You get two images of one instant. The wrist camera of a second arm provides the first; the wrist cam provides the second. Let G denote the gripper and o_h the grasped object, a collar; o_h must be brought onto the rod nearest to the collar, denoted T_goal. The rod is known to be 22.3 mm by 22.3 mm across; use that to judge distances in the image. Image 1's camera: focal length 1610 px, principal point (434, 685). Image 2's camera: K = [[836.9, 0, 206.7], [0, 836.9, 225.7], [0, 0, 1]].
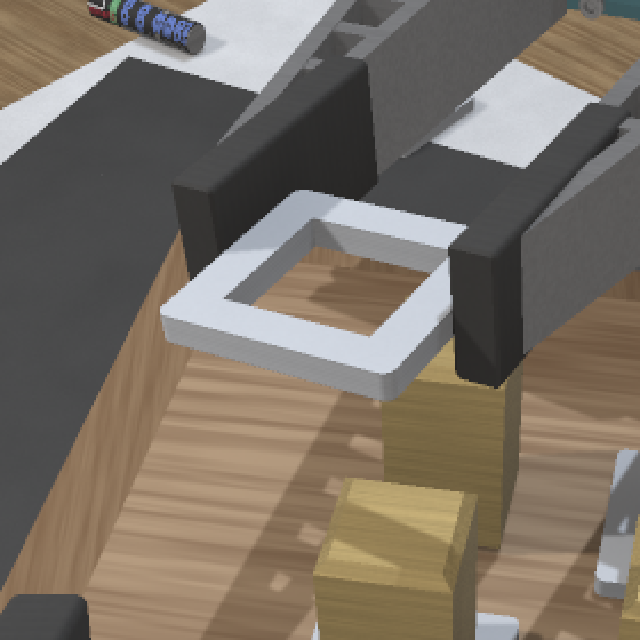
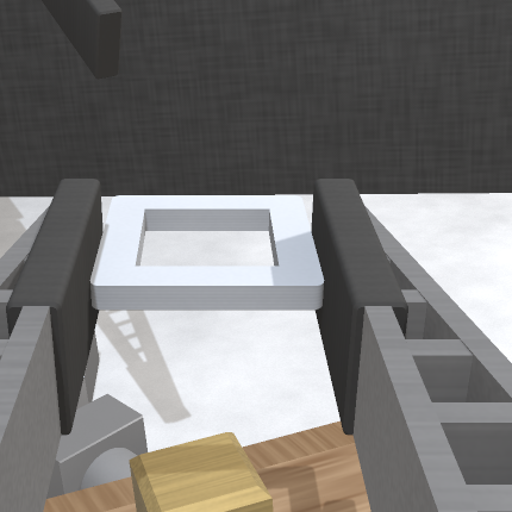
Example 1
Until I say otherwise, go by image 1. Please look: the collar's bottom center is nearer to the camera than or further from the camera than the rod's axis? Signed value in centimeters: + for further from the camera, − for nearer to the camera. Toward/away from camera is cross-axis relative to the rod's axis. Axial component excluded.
0.1
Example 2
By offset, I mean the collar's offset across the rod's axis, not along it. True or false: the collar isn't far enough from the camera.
False
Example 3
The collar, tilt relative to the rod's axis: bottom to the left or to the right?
right
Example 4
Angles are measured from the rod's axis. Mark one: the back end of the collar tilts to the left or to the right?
left
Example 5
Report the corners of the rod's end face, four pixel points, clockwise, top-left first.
(353, 478), (464, 492), (442, 574), (327, 558)
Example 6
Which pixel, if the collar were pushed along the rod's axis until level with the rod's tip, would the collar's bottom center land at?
(357, 520)
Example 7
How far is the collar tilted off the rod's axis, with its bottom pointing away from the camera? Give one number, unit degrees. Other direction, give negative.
-6
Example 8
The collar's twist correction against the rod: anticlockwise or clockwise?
The twist correction is anticlockwise.
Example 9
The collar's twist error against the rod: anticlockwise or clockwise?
The twist error is clockwise.
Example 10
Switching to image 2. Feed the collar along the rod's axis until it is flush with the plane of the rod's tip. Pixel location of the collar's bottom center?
(227, 460)
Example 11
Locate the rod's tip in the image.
(196, 469)
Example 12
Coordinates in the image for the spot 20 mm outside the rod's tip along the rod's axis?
(185, 379)
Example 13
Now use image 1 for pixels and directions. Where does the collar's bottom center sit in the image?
(343, 303)
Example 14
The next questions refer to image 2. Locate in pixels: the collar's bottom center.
(207, 258)
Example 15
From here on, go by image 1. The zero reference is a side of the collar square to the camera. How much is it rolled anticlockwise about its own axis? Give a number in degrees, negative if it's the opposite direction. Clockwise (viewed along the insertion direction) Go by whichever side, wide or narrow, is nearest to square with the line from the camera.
-34
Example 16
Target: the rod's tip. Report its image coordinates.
(396, 524)
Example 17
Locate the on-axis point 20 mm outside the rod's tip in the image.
(393, 430)
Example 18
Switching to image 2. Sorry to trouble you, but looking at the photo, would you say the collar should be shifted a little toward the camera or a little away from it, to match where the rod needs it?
toward
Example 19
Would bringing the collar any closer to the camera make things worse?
No
